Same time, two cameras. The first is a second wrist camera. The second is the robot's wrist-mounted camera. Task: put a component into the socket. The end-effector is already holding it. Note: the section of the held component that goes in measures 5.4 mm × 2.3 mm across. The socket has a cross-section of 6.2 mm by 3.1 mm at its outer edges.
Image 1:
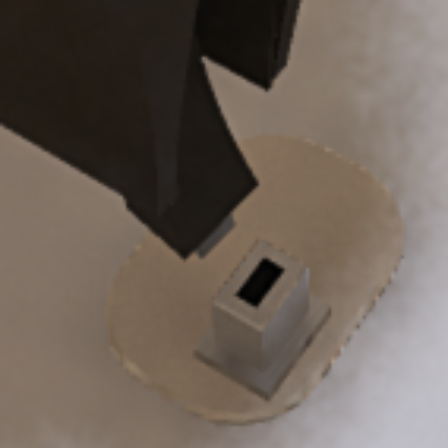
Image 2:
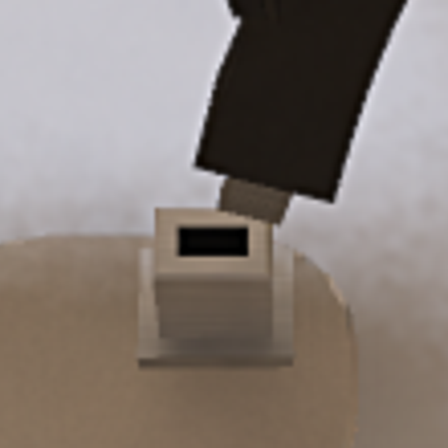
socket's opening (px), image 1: (260, 282)
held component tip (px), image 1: (211, 236)
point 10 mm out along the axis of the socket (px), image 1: (258, 241)
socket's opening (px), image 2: (212, 240)
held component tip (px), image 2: (250, 206)
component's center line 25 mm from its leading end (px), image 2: (308, 44)
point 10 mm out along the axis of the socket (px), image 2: (209, 184)
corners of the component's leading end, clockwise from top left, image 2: (221, 185), (285, 202), (280, 226), (215, 210)
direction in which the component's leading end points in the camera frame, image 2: [-0.28, 0.48, 0.83]
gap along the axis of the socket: 13 mm
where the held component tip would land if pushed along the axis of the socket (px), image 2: (253, 277)
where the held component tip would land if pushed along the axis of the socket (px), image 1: (217, 289)
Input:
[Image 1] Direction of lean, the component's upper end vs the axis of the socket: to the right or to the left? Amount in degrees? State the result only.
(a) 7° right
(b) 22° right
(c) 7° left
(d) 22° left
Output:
c
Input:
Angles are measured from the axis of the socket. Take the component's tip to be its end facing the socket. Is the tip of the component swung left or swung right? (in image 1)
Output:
It's swung right.
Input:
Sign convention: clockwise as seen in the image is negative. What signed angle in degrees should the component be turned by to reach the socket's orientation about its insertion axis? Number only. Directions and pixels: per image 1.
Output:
11
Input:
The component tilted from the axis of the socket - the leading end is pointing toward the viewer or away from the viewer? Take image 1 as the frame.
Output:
away
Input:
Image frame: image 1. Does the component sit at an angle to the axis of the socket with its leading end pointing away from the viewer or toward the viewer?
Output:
away
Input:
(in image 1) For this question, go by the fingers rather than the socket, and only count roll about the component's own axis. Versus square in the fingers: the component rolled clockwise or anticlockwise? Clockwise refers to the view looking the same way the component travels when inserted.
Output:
clockwise
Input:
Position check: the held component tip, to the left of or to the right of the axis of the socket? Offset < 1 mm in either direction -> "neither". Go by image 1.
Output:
left
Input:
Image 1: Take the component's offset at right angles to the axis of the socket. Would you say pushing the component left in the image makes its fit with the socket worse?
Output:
Yes
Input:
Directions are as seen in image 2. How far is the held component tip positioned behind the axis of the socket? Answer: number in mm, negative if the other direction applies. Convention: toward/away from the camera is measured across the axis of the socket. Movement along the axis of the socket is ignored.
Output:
-4
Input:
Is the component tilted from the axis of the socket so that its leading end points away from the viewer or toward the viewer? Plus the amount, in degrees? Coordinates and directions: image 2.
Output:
away, 2°
